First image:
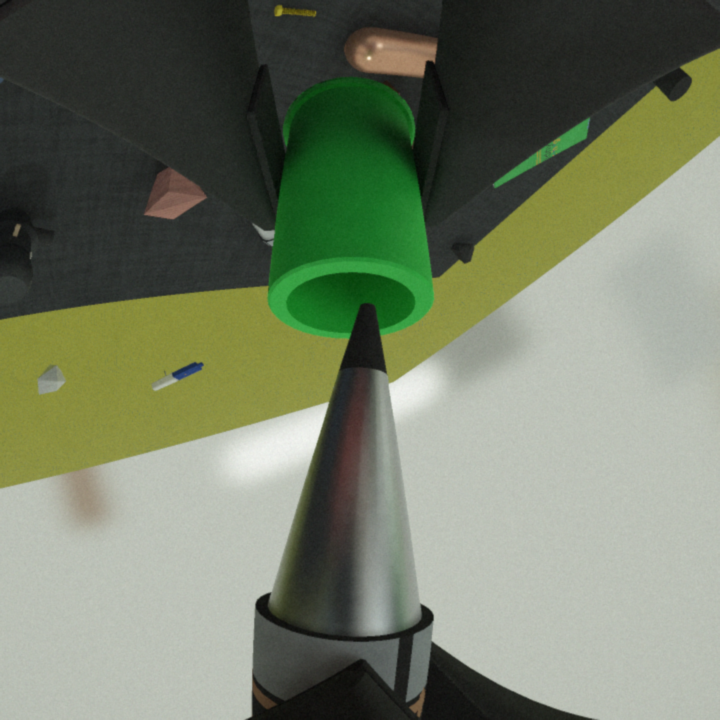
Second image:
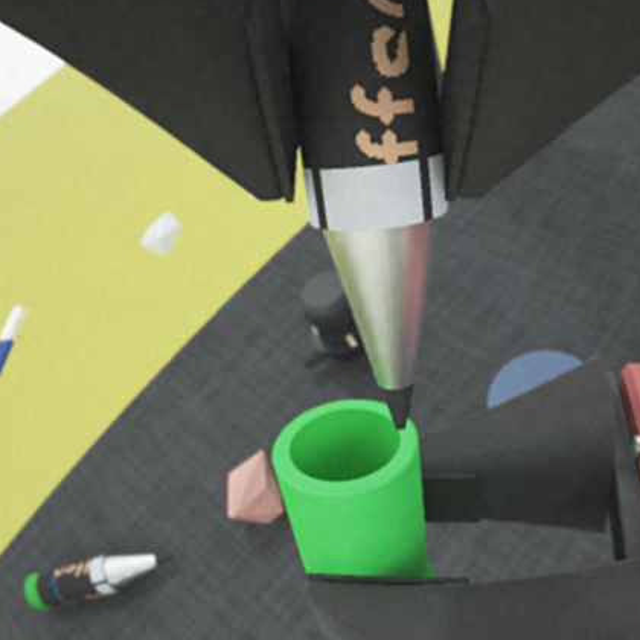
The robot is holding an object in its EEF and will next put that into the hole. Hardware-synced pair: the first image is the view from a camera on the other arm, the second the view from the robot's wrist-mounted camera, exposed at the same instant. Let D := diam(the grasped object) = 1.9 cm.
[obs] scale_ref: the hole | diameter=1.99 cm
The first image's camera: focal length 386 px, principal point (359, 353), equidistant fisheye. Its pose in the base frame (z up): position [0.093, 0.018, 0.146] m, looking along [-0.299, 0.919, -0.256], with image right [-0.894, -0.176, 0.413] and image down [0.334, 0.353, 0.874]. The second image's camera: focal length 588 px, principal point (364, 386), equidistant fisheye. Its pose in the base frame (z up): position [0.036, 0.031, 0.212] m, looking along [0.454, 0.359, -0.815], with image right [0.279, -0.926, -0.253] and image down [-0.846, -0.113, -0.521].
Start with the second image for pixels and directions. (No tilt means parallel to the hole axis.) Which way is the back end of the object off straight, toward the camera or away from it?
Away from the camera, by 5°.
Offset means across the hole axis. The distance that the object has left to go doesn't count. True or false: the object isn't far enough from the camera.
True
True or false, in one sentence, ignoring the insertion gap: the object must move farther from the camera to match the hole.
True, it must move farther from the camera.
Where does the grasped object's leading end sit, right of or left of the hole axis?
right
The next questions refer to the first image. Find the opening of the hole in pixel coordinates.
(350, 307)
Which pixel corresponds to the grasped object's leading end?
(367, 306)
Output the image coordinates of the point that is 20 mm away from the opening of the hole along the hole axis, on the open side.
(352, 438)
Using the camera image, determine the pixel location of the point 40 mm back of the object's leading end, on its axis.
(341, 647)
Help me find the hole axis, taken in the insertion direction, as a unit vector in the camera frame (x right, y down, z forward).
[-0.02, -0.93, 0.35]
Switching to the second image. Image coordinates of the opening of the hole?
(344, 442)
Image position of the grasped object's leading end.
(400, 427)
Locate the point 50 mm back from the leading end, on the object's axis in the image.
(366, 106)
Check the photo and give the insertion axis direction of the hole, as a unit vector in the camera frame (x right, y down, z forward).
[0.12, 0.82, 0.57]
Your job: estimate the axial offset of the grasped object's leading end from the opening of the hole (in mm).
5.6 mm
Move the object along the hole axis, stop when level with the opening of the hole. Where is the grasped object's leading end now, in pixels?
(403, 453)
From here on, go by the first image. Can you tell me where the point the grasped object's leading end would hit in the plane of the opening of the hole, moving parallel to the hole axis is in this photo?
(366, 268)
